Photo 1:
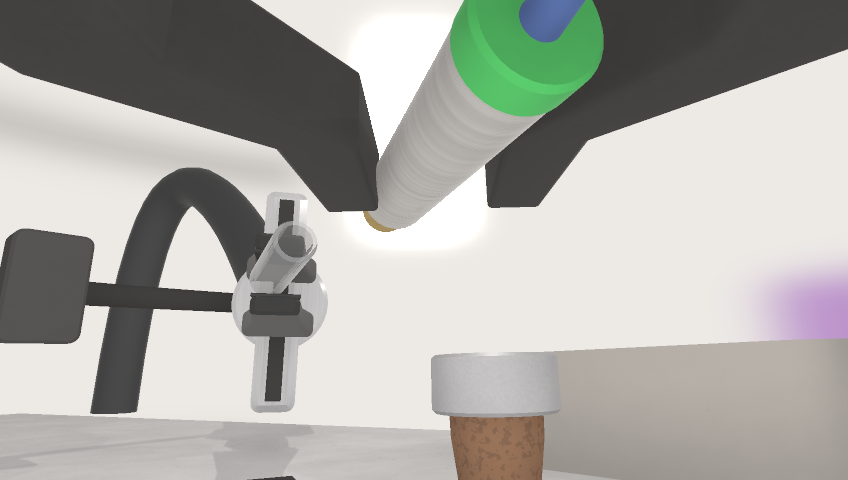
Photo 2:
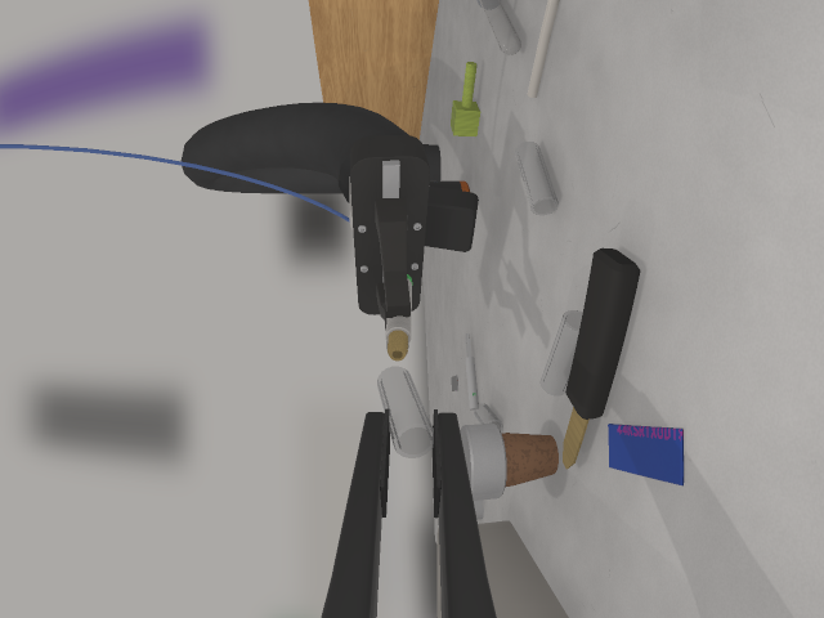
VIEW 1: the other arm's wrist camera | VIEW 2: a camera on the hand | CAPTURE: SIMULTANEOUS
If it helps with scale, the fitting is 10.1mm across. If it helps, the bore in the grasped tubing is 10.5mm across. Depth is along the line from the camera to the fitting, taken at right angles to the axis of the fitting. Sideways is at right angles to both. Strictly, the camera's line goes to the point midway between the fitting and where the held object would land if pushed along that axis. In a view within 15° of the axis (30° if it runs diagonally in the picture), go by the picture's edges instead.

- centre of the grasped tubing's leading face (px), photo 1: (295, 241)
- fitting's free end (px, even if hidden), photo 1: (382, 213)
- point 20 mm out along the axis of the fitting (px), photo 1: (368, 230)
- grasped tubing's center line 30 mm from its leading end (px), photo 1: (274, 271)
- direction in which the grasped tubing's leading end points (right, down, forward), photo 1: [0.47, -0.36, -0.81]
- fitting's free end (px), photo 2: (397, 354)
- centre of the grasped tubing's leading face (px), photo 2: (394, 381)
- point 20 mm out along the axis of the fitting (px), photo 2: (395, 382)
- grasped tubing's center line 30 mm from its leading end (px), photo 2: (409, 425)
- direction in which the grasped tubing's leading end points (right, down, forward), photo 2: [-0.20, -0.33, 0.92]
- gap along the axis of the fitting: 40 mm
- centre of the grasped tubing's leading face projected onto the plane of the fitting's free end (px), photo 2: (397, 322)
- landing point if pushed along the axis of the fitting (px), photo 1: (299, 208)
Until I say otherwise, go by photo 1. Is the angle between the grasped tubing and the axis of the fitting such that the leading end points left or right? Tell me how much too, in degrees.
right, 7°
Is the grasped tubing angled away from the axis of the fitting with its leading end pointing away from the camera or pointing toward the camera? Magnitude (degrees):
away, 16°
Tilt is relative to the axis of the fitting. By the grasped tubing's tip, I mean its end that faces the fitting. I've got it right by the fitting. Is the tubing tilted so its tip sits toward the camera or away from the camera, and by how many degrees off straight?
Tip away from the camera, 16°
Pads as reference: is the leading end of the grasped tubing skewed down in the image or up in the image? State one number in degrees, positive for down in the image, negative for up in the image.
-12
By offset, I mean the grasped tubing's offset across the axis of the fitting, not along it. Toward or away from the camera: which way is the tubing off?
Toward the camera
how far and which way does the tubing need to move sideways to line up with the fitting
17 mm right
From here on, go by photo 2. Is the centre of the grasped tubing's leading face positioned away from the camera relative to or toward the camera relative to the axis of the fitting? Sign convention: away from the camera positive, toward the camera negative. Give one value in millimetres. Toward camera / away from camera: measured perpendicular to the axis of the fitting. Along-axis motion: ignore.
-19
